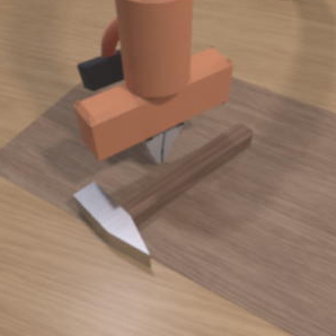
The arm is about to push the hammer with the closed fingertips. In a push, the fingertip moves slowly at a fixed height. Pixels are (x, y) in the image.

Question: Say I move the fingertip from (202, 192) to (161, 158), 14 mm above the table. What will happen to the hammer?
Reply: It slides, and turns counterclockwise by about 30° (seen from above).
